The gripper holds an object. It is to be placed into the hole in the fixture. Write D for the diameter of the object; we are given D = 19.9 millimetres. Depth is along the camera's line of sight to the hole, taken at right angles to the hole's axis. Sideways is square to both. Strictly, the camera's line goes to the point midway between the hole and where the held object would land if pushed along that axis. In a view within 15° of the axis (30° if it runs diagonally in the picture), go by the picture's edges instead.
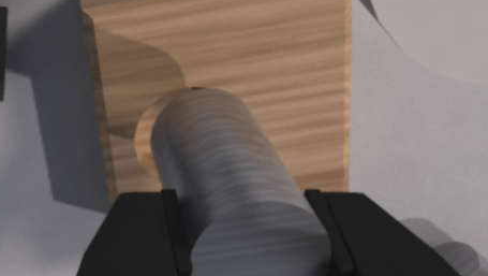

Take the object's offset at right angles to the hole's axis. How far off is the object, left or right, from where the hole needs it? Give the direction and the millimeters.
2.5 mm right

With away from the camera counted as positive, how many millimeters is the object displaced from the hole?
-5.8 mm

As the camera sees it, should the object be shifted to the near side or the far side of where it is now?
the far side
